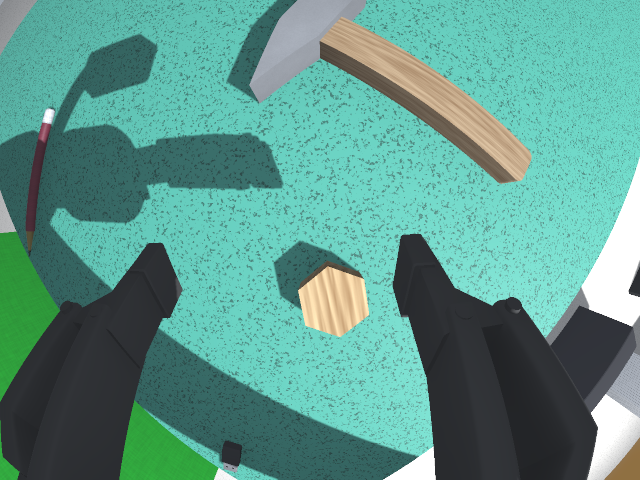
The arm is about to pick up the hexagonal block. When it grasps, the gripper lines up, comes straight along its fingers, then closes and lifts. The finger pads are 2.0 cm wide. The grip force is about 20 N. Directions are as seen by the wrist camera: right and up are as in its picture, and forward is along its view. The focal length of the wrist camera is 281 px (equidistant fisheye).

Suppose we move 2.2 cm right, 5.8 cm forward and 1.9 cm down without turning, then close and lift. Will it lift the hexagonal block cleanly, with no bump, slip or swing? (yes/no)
yes

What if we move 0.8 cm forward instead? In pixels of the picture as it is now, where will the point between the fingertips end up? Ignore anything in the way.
(281, 264)

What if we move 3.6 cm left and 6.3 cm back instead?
(35, 290)
